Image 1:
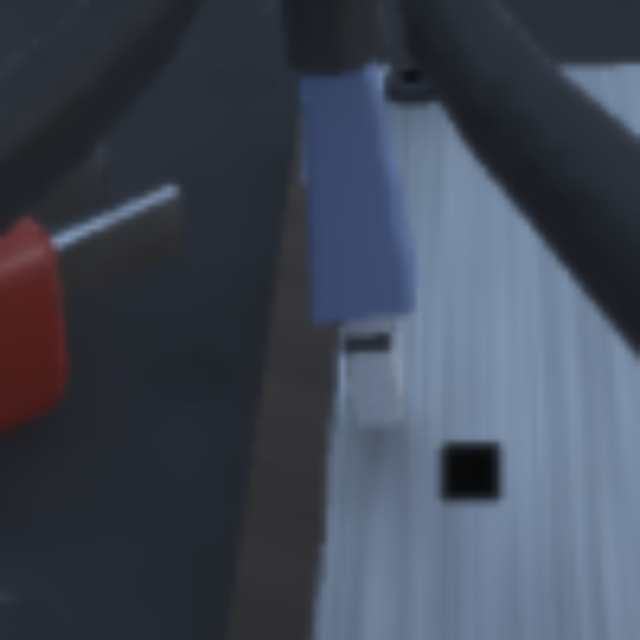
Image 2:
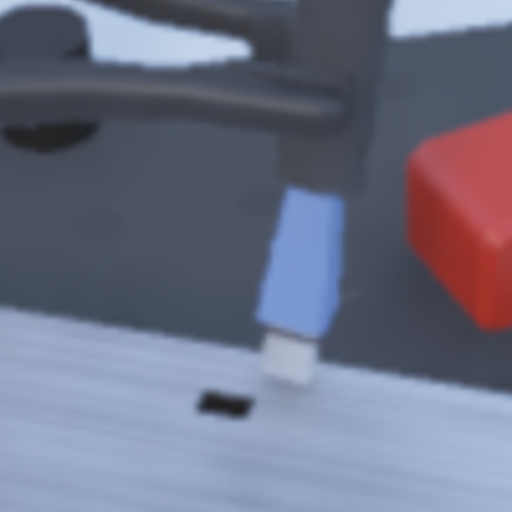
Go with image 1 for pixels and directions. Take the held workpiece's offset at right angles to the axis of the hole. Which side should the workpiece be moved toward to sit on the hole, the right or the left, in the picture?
right
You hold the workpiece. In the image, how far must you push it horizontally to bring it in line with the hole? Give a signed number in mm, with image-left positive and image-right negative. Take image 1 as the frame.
-7 mm
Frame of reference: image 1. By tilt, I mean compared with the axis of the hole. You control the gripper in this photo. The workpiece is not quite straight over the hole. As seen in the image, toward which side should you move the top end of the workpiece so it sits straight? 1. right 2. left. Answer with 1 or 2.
1
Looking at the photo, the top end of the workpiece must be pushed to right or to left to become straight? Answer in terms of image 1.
right
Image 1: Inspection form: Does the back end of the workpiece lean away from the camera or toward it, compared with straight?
The back end leans 8° away from the camera.
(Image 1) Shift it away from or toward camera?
Toward
